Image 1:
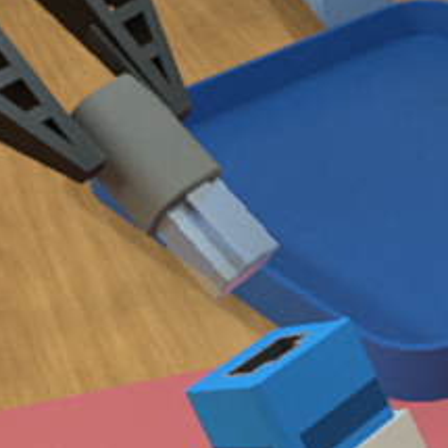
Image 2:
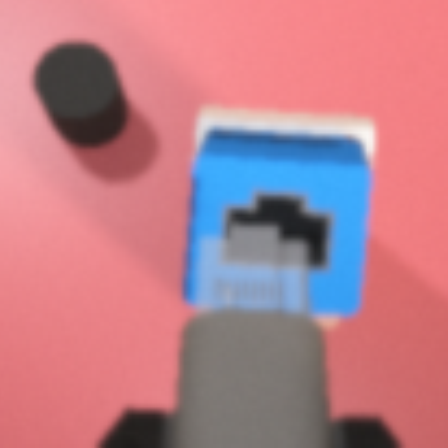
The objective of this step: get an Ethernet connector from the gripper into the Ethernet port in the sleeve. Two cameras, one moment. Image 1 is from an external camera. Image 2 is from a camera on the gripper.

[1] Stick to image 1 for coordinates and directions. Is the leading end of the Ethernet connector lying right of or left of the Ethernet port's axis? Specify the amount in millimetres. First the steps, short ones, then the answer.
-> Tip at (247, 273), Ethernet port at (266, 354)
Gap along the axis ≈ 13.1 mm
Pushed straight in, it lands at (282, 346)
Its miss has a component of 18.7 px right
Scale that way ≈ 6.31 px/mm
Offset = 18.7 / 6.31 = 3.0 mm
Answer: Right, 3.0 mm

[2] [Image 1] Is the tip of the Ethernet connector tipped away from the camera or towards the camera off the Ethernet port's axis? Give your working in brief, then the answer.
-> If it were straight, the Ethernet connector would be seen about 80° from end-on
It's seen about 98° from end-on
Its back end leans 98 - 80 = 18° away from the camera, so its tip points towards the camera
Answer: Towards

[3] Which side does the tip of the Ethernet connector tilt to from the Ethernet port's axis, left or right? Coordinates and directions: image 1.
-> Right
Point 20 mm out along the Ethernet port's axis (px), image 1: (212, 242)
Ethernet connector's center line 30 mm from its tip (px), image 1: (126, 137)
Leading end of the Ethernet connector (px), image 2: (251, 258)
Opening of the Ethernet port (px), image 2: (276, 238)
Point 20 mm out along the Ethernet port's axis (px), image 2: (272, 290)
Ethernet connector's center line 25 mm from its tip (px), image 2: (251, 417)
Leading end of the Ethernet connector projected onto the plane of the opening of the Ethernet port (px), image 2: (256, 226)

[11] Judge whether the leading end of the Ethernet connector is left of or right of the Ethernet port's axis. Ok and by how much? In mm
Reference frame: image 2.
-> Left, 2.6 mm

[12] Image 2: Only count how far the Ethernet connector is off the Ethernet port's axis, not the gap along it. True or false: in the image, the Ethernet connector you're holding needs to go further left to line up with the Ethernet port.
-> False
